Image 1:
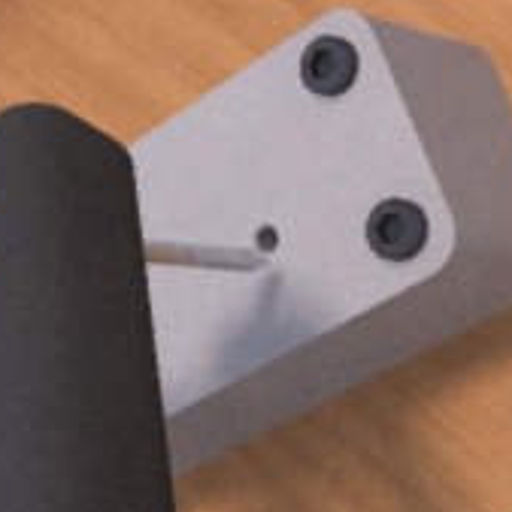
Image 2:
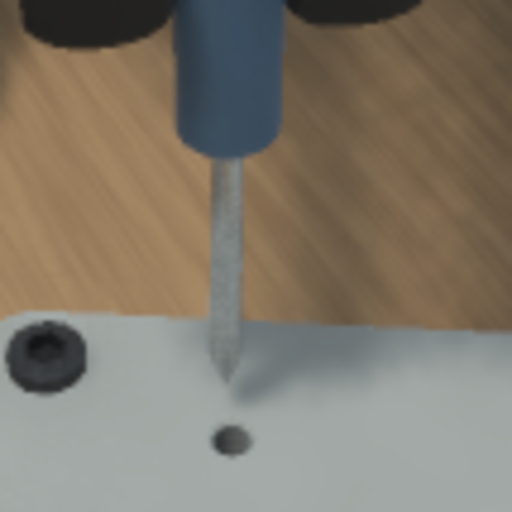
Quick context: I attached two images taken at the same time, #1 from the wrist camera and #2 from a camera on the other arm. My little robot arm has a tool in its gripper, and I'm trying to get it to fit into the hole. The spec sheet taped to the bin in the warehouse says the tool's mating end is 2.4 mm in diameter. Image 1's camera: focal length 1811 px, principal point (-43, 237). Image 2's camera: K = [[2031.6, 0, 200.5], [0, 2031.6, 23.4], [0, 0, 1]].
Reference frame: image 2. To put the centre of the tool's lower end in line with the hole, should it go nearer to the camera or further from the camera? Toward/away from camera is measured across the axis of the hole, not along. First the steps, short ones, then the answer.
Image 2: leading end at (224, 385), hole at (231, 438)
Image 1: leading end at (268, 262), hole at (265, 239)
Let g be the gap along the axis, d the offset away from image 2's camera, and s the offset to the right in image 2
s ≈ -0.6 mm
In image 2 it looks 3.9 mm out along the axis: 0.63 g + 0.77 d = 3.9
In image 1 it looks -0.6 mm out along the axis: 0.58 g - 0.46 d + 0.67 s = -0.6
Solving: g = 2.2 mm, d = 3.2 mm
So: Nearer
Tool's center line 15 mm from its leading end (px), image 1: (177, 254)
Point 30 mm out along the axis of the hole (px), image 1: (76, 219)
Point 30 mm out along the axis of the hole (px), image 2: (235, 143)
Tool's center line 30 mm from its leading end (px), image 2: (228, 84)
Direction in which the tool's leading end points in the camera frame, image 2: [0.00, 0.78, 0.63]
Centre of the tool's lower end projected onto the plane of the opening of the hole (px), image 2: (224, 404)
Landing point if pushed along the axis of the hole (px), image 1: (281, 263)
